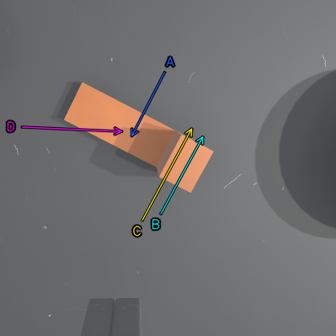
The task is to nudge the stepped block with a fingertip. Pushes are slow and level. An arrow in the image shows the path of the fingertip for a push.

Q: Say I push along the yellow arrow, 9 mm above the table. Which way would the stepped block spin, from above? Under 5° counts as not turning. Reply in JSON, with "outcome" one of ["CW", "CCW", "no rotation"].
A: {"outcome": "CCW"}

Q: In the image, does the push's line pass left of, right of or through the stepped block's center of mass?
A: Right of it

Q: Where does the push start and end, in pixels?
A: From (142, 220) to (191, 129)
